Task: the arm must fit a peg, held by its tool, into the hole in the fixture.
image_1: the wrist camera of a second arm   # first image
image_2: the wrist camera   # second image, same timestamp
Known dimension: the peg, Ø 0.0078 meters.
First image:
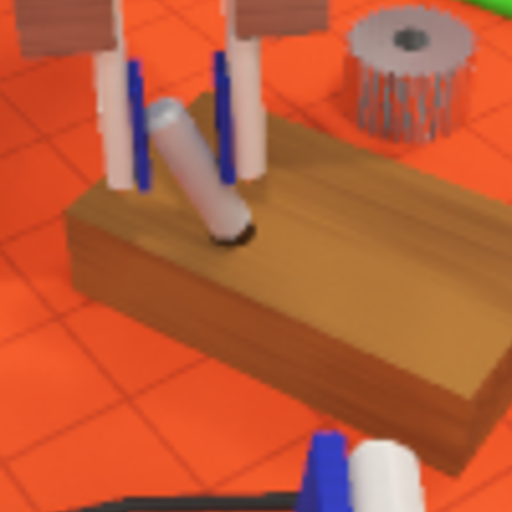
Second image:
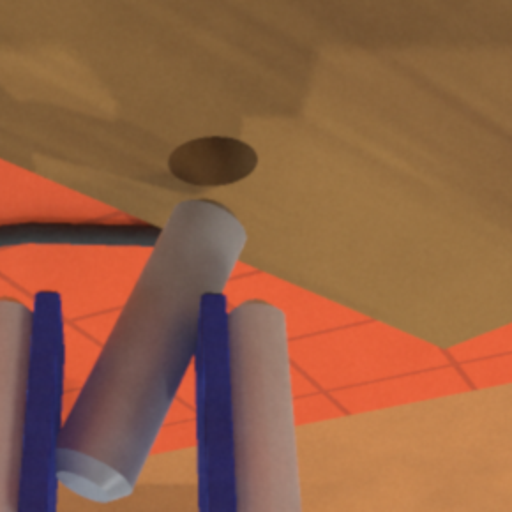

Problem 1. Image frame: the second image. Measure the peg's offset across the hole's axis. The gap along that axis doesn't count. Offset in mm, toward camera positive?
-3.5 mm
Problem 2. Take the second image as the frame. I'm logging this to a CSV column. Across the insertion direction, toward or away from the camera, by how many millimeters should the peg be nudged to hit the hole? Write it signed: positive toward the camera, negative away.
3.5
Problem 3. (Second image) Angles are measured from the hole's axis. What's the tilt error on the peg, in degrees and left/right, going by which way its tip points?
24° right
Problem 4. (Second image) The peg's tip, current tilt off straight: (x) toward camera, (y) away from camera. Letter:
y
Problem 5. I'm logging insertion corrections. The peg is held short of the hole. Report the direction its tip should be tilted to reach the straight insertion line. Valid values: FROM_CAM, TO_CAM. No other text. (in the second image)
TO_CAM
